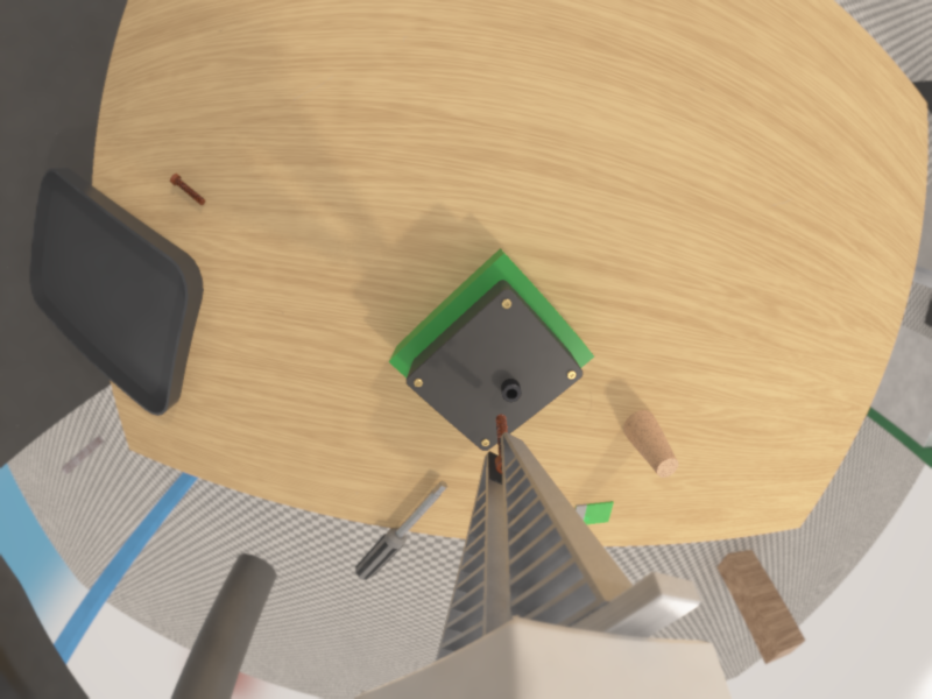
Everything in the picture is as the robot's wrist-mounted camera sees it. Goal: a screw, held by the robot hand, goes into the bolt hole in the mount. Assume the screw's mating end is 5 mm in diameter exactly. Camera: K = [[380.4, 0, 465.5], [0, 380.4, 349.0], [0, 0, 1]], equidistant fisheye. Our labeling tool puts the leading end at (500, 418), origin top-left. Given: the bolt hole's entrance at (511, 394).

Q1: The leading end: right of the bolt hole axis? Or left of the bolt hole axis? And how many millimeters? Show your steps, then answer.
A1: Leading end at (500, 418), bolt hole at (511, 394)
Gap along the axis ≈ 8.1 mm
Pushed straight in, it lands at (499, 409)
Its miss has a component of 14.4 px left
Scale that way ≈ 2.09 px/mm
Offset = 14.4 / 2.09 = 6.9 mm
Answer: left, 6.9 mm

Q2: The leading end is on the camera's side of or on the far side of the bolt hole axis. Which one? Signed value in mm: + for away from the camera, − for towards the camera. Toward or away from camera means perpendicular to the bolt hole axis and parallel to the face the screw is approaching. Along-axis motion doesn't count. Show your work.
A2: Leading end at (500, 418), bolt hole at (511, 394)
Gap along the axis ≈ 8.1 mm
Pushed straight in, it lands at (499, 409)
Its miss has a component of 13.4 px away from the camera
Scale that way ≈ 1.81 px/mm
Offset = 13.4 / 1.81 = 7.4 mm
Answer: 7.4

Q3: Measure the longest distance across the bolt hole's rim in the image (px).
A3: 12 px

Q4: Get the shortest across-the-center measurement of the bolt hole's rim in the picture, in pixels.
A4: 10 px

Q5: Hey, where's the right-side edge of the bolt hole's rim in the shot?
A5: (517, 393)

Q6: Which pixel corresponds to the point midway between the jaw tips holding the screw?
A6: (503, 448)

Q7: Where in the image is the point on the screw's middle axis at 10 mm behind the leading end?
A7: (502, 430)

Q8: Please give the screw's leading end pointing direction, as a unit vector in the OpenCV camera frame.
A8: [0.02, -0.40, 0.92]

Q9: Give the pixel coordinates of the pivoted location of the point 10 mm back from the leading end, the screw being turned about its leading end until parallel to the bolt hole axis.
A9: (502, 430)
